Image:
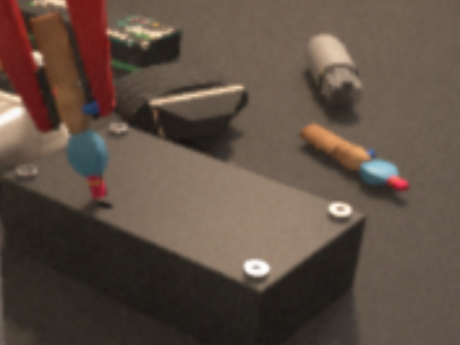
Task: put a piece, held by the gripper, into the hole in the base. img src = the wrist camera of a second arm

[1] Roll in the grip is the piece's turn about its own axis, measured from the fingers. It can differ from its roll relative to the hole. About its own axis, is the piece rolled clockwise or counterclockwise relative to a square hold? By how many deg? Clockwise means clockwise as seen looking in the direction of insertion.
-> Hard to tell from this view: probably between 41° clockwise and 31° counterclockwise. I'd look again from closer, or from another side.
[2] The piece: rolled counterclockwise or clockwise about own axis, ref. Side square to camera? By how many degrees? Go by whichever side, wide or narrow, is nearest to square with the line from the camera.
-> Can't tell exactly from this view: probably between 97° clockwise and 25° clockwise. I'd look again from closer, or from another side.
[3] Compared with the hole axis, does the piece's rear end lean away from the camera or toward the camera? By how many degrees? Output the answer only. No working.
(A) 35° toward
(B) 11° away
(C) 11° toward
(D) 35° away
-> B
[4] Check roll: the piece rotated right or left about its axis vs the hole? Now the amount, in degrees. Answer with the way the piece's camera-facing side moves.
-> Unclear from this view: somewhere between 12° left and 60° right. I'd look again from closer, or from another side.
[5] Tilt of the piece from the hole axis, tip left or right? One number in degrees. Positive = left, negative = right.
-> -17
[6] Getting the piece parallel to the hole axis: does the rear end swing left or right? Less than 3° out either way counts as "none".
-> Right
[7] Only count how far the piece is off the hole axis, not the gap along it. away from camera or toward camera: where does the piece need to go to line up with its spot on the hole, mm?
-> toward camera, 2.7 mm
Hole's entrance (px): [104, 204]
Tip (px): [100, 196]
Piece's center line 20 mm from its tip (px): [78, 127]
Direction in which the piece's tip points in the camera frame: [0.28, 0.86, 0.42]
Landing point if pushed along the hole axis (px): [100, 200]
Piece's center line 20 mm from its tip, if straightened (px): [100, 128]
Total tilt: 20°
